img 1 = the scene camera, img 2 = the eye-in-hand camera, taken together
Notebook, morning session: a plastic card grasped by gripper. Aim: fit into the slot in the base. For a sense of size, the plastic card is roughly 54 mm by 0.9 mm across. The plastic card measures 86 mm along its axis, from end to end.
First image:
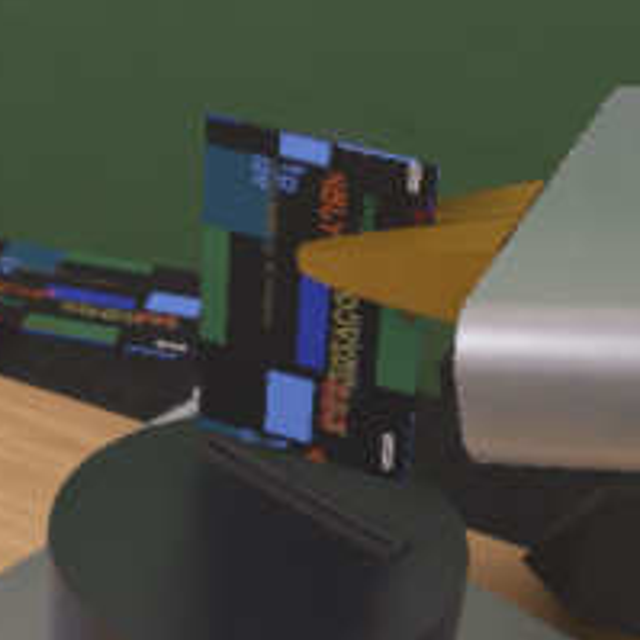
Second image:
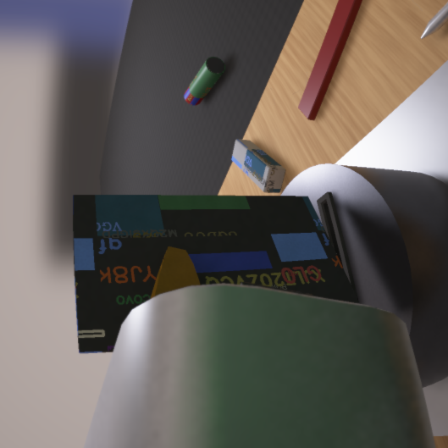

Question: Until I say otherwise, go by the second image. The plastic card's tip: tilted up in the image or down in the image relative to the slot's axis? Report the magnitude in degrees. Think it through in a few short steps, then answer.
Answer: Tip at [335, 253]
50 mm back along its center line: [196, 261]
If it were straight, that would be at [198, 258]
The difference has a component of 2.1 px down in the image
At about 3.38 px/mm, that's 2.1 / 3.38 = 0.6 mm
Its tail end leans asin(0.6 / 50) = 1° that way, so its tip points up in the image
=> 1° up
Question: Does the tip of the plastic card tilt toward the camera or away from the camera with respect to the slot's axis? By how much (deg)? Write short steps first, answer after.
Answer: Tip at [335, 253]
50 mm back along its center line: [196, 261]
If it were straight, that would be at [198, 258]
The difference has a component of 2.6 px away from the camera
At about 1.13 px/mm, that's 2.6 / 1.13 = 2.3 mm
Its tail end leans asin(2.3 / 50) = 3° that way, so its tip points toward the camera
=> 3° toward
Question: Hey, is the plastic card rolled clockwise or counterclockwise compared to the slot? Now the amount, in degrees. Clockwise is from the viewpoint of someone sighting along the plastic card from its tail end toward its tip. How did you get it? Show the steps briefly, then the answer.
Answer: Across its tip, its midline runs from [309, 199] to [364, 316]
Matched to the slot, that would run from [318, 186] to [351, 325]
So it's rolled about 18° counterclockwise
=> 18° counterclockwise
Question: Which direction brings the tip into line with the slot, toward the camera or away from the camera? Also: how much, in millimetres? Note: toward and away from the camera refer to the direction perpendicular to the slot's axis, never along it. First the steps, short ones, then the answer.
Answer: The second image: tip at [335, 253], slot at [340, 272]
The first image: tip at [300, 454], slot at [300, 491]
Let g be the gap along the axis, d the offset away from the second image's camera, and s the offset downward in the second image
s ≈ -7.1 mm
In the second image it looks 1.3 mm out along the axis: 0.78 g + 0.62 d + 0.02 s = 1.3
In the first image it looks 9.0 mm out along the axis: 0.81 g - 0.36 d - 0.46 s = 9.0
Solving: g = 5.2 mm, d = -4.2 mm
=> 4.2 mm away
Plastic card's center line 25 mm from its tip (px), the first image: [305, 369]
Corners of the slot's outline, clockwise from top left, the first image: [211, 445], [218, 441], [395, 540], [389, 545]
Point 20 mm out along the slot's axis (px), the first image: [307, 423]
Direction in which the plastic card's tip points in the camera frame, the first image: [-0.03, 0.81, 0.58]
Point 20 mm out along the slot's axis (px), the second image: [294, 276]
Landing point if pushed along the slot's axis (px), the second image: [346, 252]
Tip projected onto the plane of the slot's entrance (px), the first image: [298, 471]
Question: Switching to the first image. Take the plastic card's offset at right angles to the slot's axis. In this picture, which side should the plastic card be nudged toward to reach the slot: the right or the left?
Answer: It should be nudged toward the right.
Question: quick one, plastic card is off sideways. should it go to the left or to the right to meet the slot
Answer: to the right
